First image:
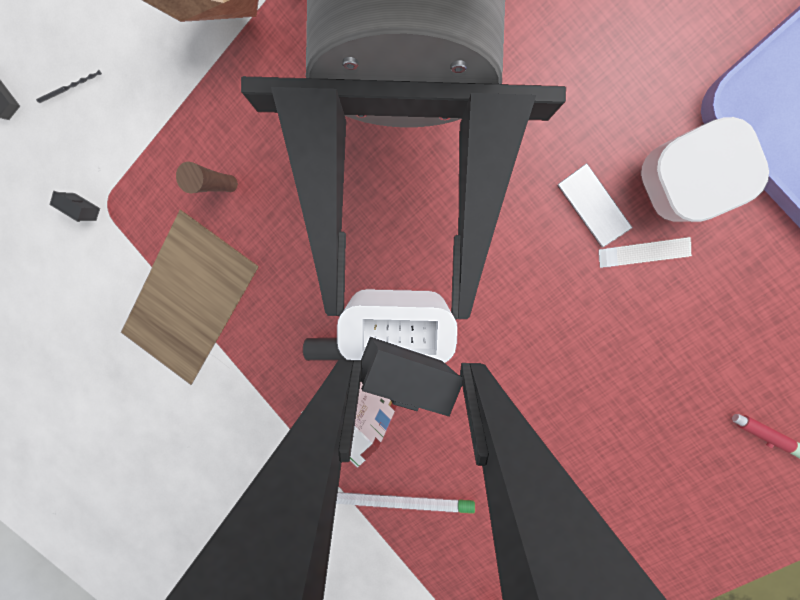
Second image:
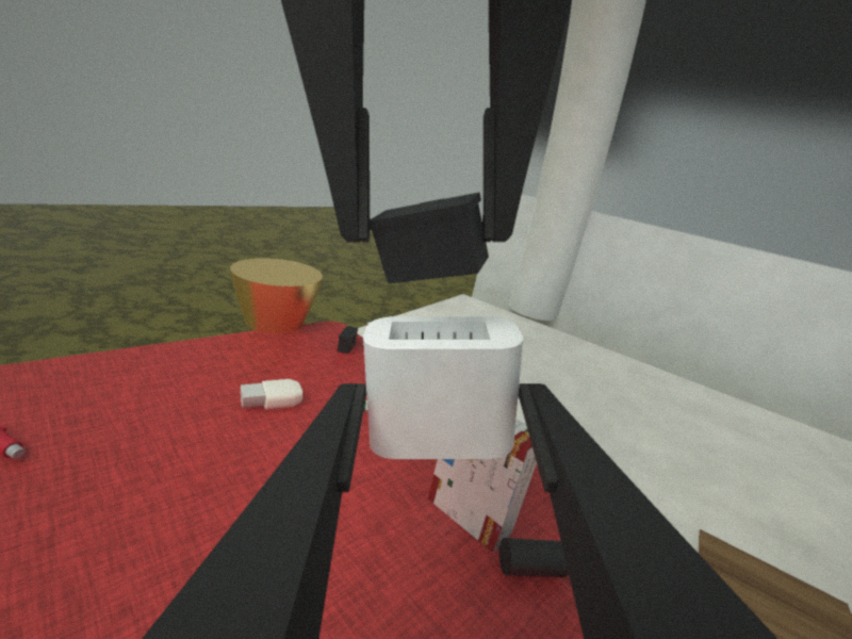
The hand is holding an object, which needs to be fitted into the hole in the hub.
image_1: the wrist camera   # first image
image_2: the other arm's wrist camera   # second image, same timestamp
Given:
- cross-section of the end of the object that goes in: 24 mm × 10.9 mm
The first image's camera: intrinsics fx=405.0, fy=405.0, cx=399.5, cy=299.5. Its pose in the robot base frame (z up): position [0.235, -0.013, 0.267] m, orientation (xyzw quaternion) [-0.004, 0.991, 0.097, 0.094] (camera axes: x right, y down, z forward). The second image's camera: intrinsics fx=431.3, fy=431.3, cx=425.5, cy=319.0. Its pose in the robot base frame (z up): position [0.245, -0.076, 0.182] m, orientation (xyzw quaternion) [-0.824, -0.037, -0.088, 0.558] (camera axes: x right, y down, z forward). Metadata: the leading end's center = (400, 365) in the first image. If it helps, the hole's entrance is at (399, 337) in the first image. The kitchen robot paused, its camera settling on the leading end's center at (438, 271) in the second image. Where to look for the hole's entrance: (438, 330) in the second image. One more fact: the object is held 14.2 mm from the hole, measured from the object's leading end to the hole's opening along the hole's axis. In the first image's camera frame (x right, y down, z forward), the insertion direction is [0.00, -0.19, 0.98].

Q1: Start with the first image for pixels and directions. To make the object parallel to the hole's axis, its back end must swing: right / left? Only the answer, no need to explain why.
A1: left
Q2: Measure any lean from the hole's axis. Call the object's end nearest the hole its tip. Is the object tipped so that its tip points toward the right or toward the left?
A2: Its tip points toward the left.
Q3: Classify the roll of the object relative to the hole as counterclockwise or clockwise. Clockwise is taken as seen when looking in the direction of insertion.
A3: clockwise
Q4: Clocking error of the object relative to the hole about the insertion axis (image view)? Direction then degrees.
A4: CW 20.6 deg
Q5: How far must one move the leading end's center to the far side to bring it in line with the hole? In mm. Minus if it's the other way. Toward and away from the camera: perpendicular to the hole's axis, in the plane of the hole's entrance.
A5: -5
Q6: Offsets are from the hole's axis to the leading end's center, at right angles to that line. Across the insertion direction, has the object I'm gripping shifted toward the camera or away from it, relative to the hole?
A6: It has shifted away from the camera.
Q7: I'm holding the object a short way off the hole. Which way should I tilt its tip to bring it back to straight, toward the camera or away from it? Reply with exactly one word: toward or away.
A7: toward
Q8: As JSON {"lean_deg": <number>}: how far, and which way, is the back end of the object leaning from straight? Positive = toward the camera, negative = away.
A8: {"lean_deg": 1.9}
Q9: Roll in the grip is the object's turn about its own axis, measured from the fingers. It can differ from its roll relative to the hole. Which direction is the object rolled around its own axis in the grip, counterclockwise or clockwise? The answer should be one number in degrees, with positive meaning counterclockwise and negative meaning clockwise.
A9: -20.4
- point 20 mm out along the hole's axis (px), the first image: (399, 357)
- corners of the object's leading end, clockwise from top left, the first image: (369, 335), (441, 360), (428, 392), (356, 370)
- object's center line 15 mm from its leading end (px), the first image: (413, 382)
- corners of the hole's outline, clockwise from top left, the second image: (391, 321), (484, 321), (490, 339), (388, 339)
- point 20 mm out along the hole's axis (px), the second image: (439, 252)
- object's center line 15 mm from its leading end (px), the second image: (423, 212)
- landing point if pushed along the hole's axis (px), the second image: (437, 323)
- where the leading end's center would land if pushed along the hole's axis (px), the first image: (400, 350)
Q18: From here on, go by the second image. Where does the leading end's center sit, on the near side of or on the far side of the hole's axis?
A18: far side
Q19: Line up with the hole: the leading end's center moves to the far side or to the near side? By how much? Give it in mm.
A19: near side, 5 mm
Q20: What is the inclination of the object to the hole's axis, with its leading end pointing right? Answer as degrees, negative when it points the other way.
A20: 13.9
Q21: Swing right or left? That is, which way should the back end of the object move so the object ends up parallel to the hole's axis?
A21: right
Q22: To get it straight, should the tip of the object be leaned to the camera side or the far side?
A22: Lean it 2.8° to the camera side.
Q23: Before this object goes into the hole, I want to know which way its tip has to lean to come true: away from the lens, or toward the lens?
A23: Toward the lens
